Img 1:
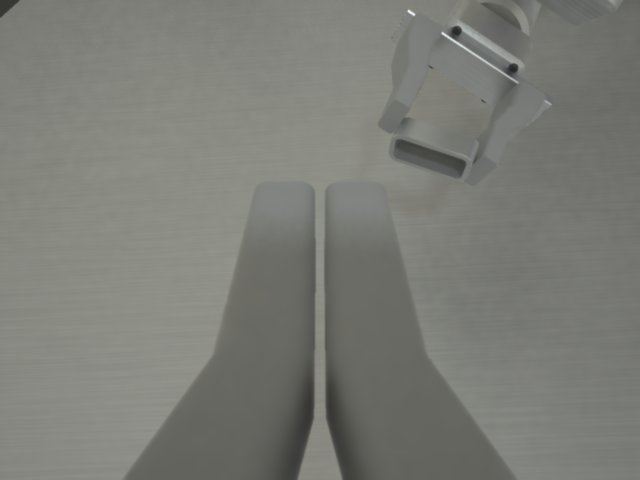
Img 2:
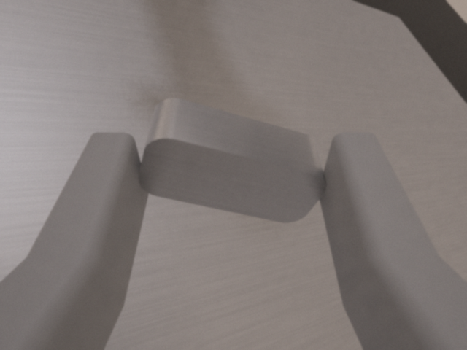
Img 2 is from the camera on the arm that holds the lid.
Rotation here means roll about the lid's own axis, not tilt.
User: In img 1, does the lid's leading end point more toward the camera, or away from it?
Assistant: toward
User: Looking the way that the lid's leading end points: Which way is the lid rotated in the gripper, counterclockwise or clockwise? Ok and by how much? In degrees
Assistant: clockwise, 19.1°
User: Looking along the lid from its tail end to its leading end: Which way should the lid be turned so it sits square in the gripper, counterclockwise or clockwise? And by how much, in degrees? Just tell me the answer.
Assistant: counterclockwise, 19.1°
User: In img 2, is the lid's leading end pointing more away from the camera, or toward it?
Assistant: away
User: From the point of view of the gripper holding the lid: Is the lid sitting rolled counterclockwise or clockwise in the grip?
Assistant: clockwise
